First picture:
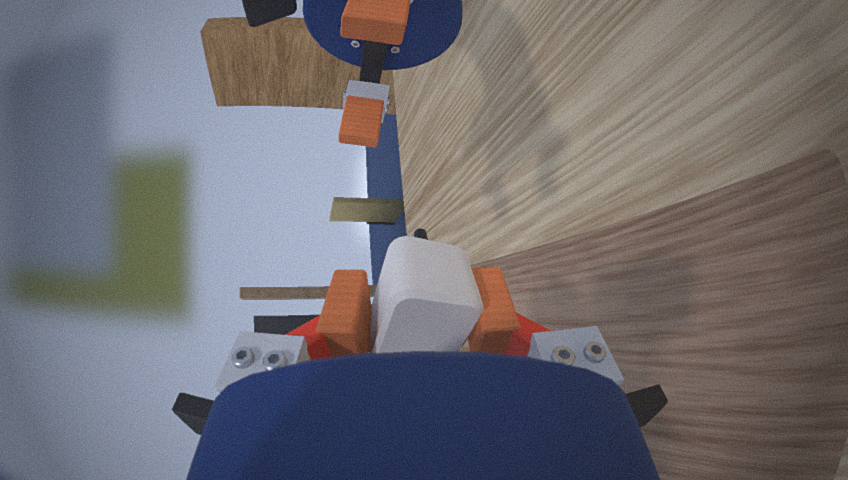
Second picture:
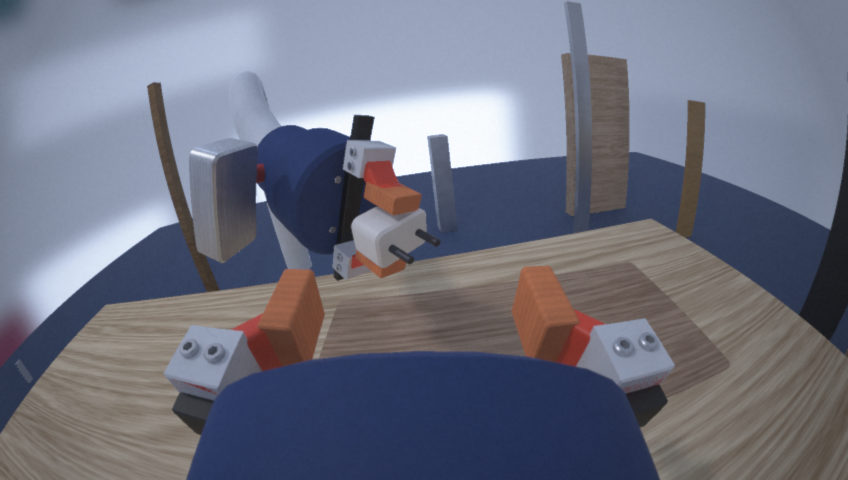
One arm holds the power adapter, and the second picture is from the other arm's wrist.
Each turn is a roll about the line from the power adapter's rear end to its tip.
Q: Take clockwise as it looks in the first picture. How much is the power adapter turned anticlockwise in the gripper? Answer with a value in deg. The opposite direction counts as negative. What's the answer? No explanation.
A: -17
